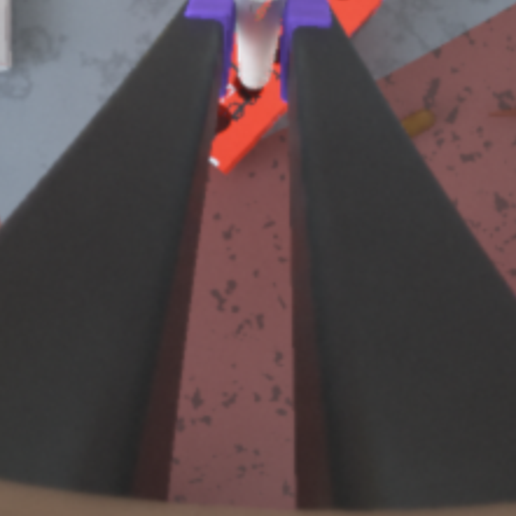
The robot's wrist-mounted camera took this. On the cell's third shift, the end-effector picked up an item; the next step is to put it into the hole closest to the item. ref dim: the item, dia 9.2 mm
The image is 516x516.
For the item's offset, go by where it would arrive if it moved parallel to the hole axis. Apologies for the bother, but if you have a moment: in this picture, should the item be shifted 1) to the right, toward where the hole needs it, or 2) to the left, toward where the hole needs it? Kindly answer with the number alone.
2
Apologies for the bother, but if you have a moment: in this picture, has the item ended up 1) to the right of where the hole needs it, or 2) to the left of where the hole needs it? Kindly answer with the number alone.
1
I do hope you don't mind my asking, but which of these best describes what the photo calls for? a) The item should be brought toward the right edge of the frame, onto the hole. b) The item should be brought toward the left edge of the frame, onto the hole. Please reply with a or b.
b
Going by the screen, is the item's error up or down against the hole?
The error is down on the screen.
